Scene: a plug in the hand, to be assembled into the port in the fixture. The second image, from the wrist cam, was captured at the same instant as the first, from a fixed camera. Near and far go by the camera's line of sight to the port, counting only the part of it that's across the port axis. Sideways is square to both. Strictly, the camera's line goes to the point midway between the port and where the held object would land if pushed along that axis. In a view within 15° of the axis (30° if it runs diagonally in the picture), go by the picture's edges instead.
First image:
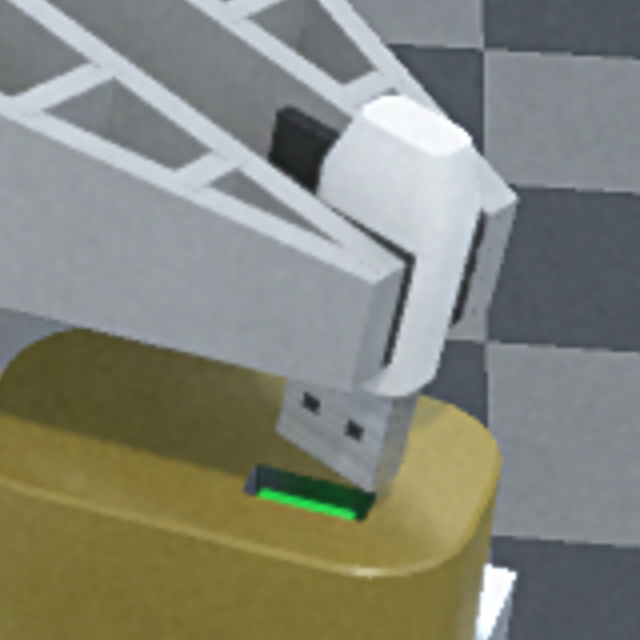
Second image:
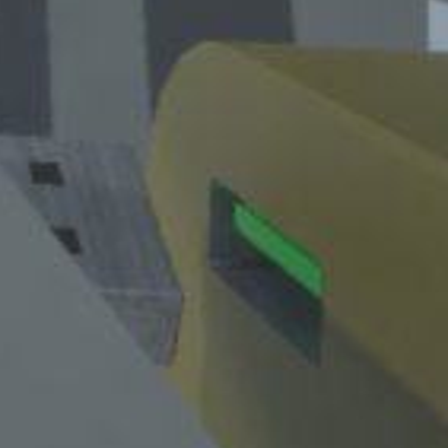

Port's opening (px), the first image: x=309, y=492
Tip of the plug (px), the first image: x=336, y=454
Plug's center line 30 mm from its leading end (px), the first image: x=400, y=191
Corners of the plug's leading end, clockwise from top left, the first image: x=273, y=432, x=302, y=415, x=398, y=476, x=370, y=495
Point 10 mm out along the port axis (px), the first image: x=317, y=409
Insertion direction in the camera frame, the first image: [-0.01, 0.77, 0.64]
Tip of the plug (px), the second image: x=151, y=247
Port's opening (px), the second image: x=260, y=264
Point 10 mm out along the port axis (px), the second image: x=82, y=261
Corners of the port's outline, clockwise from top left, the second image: x=210, y=174, x=322, y=260, x=321, y=372, x=208, y=267
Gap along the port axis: 0.005 m
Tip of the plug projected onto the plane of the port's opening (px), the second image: x=241, y=249
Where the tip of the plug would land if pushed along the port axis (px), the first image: x=331, y=497
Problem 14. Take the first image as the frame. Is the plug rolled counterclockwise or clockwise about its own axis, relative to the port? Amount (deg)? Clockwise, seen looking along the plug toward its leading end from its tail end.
Clockwise, 21 degrees
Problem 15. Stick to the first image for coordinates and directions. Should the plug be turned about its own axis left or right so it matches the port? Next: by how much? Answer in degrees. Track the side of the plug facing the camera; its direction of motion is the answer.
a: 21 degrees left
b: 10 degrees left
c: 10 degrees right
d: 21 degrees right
d
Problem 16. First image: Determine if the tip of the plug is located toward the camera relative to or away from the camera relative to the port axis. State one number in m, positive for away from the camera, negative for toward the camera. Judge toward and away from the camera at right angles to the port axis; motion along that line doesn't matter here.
-0.001
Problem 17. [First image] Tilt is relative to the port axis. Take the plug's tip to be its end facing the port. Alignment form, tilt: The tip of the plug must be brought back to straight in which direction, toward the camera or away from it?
The tip must be brought back 2° toward the camera.
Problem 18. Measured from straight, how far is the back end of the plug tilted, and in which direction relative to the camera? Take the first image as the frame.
2°, toward the camera
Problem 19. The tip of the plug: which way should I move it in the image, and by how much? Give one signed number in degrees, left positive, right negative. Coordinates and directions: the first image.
-7°
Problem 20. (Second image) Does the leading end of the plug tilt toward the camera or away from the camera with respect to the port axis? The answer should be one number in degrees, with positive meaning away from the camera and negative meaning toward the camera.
-6
